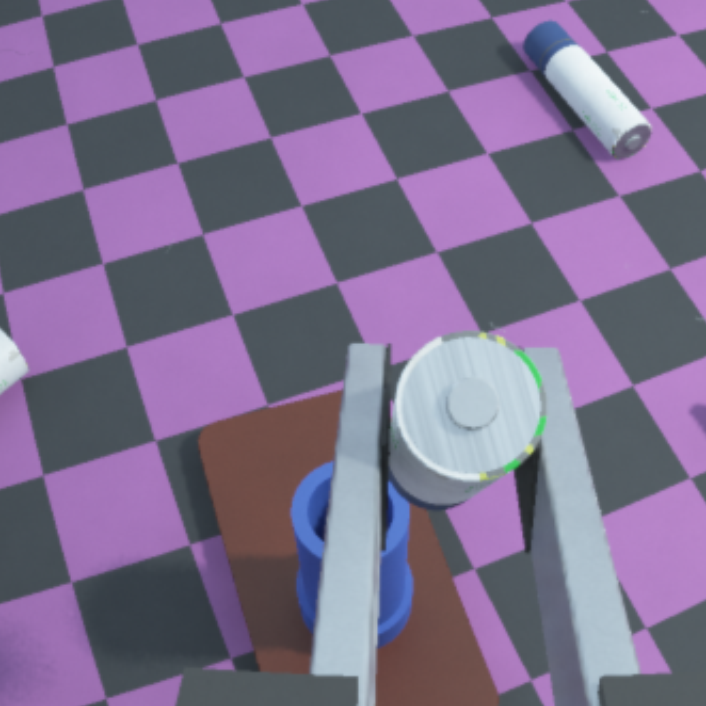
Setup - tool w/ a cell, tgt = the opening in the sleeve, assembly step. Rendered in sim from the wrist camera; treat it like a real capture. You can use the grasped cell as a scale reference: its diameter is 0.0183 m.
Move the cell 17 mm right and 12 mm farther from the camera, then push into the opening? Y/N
No. That move goes the wrong way. Swing the cell's upper end 22° farther from the camera, pivoting on its bottom. Move the cell 17 mm left and 12 mm farther from the camera. Then push it straight in.
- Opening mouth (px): (350, 511)
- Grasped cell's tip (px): (436, 459)
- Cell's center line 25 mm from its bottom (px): (446, 443)
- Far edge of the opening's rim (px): (352, 472)
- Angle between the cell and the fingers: 39°
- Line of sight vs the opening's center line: 25°
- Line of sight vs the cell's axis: 7°
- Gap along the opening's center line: 48 mm
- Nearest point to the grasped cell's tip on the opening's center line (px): (345, 401)
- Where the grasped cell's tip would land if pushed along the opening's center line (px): (425, 560)
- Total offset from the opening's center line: 20 mm
